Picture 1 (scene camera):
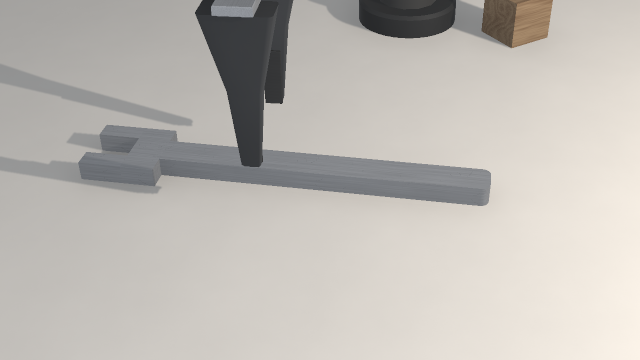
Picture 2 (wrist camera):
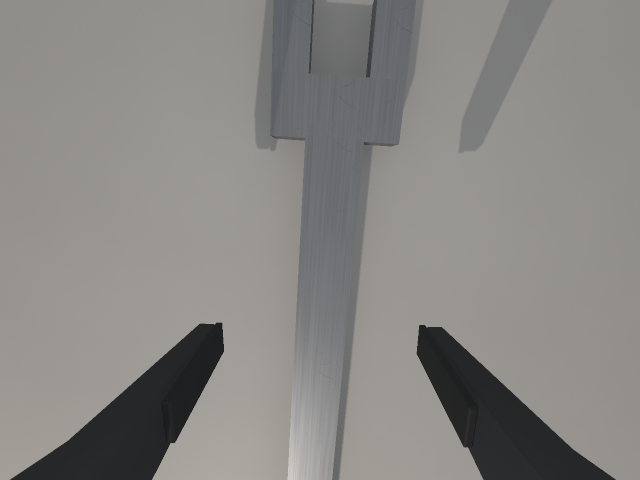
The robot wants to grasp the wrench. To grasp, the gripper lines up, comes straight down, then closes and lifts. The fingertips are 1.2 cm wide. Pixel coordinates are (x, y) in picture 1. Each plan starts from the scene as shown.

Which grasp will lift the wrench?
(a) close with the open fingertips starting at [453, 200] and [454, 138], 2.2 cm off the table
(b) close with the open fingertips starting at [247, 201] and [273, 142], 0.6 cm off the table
(b)

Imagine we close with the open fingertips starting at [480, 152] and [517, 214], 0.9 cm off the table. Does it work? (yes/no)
no

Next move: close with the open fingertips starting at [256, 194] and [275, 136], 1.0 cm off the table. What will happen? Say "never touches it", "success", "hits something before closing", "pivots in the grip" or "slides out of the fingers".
success
